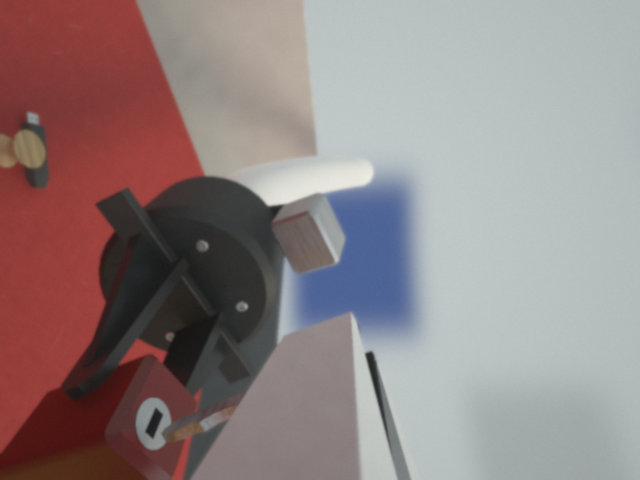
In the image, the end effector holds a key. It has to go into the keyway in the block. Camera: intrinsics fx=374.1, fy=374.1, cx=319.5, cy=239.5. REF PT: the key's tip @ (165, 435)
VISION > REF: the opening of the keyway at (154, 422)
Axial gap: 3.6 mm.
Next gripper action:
Swing the key's back end 4 deg toward the bottom of the picture, pivoting on its tip. Roll it 20 deg anticlockwise, as seen from its back end. Shift the key 3.6 mm toward the top of the picture and 1.0 mm away from the viewer. Then slide it straight in.

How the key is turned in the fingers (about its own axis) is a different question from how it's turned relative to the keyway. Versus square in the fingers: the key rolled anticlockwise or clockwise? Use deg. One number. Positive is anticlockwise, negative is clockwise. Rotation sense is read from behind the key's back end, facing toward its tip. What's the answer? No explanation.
-20
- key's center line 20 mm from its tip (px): (233, 407)
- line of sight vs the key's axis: 50 deg
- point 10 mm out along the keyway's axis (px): (187, 412)
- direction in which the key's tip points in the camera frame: [-0.89, 0.42, 0.18]
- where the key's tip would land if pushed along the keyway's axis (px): (153, 439)
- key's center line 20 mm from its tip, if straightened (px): (235, 413)
